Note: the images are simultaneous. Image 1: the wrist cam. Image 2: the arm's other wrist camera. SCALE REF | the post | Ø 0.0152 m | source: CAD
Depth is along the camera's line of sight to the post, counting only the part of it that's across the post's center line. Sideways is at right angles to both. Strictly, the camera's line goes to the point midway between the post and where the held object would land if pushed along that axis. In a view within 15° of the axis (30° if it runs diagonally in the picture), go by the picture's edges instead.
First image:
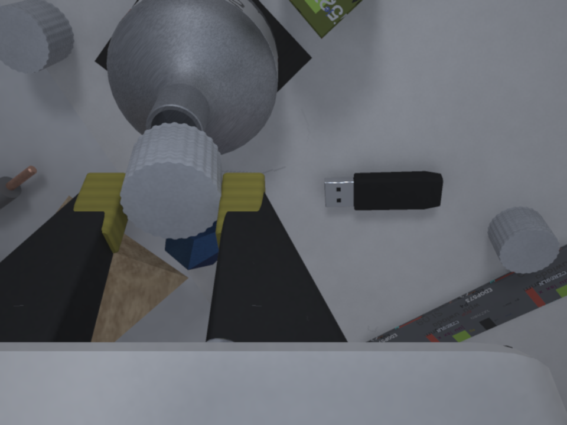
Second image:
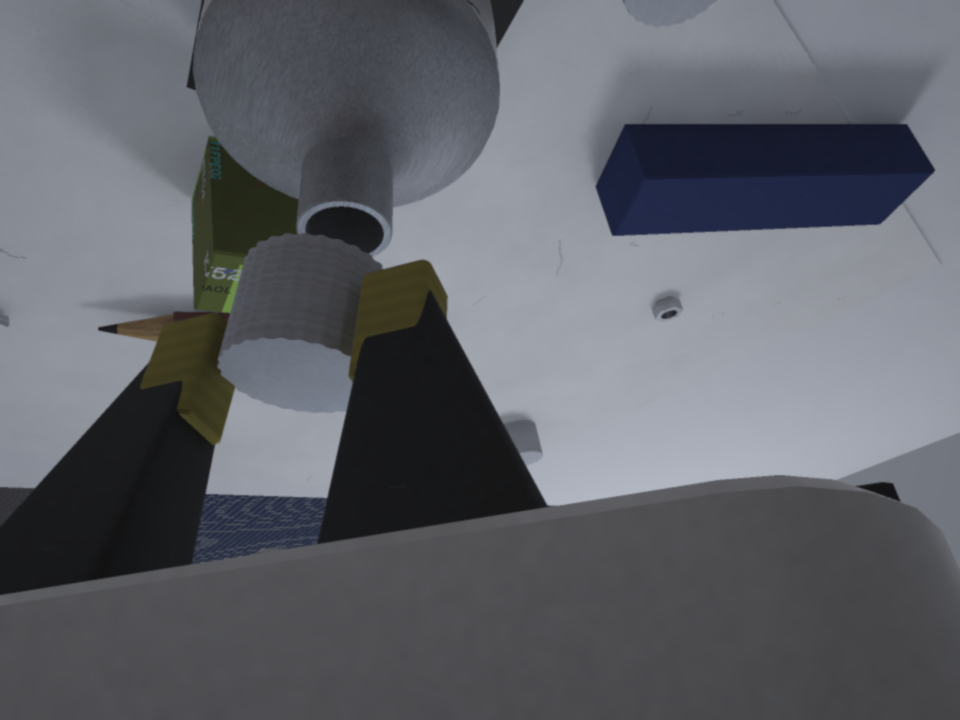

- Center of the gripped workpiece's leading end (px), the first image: [177, 161]
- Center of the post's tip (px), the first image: [174, 131]
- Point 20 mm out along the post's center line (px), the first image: [157, 173]
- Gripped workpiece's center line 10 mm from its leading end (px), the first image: [174, 185]
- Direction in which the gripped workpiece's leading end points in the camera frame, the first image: [-0.11, -0.64, 0.76]
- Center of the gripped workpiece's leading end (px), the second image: [319, 280]
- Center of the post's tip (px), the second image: [344, 233]
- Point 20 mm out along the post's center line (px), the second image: [339, 338]
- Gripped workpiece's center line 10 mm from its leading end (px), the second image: [307, 336]
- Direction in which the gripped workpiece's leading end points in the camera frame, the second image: [0.06, -0.87, 0.49]
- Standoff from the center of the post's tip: 11 mm
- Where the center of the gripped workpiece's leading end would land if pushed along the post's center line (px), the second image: [323, 225]
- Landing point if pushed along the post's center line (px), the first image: [185, 140]
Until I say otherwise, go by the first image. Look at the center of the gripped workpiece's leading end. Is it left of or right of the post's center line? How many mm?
3 mm right
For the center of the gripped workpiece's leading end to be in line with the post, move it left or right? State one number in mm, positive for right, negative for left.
-3
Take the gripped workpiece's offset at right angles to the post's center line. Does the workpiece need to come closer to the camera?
Yes.
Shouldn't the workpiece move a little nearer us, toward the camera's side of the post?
Yes
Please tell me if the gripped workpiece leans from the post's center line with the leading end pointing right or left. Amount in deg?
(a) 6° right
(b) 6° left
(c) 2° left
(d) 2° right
b
